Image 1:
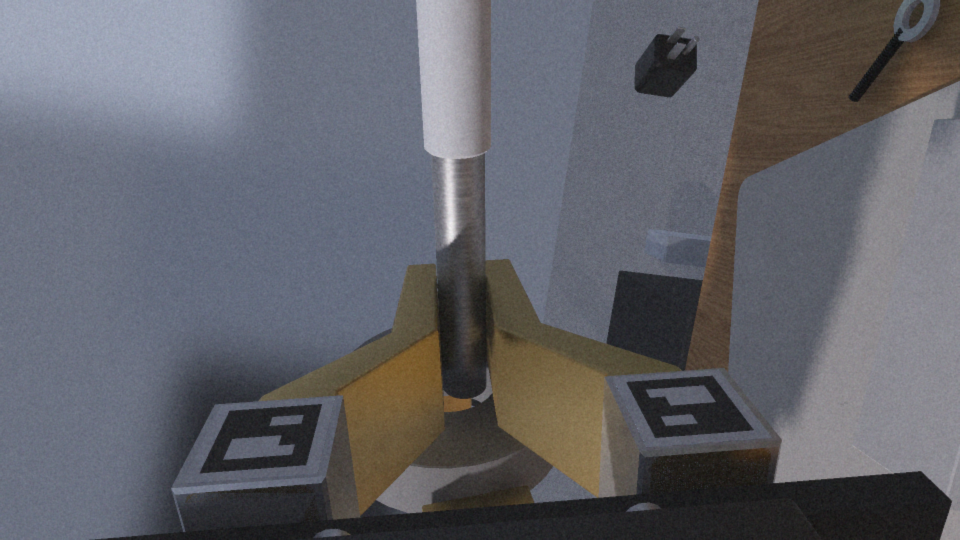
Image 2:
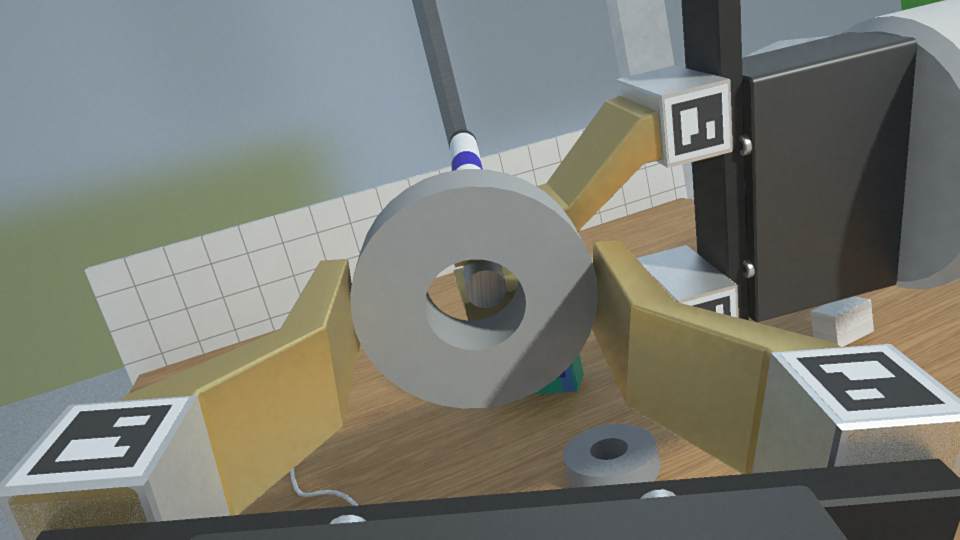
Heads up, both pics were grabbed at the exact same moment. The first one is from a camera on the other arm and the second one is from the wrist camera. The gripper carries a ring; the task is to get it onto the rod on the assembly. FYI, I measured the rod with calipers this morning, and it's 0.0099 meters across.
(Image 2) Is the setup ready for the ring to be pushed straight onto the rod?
Yes. It's lined up and straight, so push it straight on.
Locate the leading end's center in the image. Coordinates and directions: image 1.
[448, 379]
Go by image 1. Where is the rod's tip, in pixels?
[464, 384]
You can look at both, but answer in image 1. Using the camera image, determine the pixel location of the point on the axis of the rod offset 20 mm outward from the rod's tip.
[466, 450]
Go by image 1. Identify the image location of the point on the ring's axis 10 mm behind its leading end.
[450, 413]
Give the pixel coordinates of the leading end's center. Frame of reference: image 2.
[472, 279]
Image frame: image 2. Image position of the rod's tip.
[485, 289]
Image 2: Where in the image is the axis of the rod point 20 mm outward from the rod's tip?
[492, 330]
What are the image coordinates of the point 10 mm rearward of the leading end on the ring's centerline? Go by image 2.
[474, 298]
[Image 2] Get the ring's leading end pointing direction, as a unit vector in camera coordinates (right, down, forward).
[-0.06, -0.40, 0.91]
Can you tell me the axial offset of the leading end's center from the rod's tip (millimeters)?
0.4
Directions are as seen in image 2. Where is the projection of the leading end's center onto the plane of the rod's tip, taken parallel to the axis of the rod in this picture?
[472, 278]
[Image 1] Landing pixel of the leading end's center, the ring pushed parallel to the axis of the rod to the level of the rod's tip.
[448, 378]
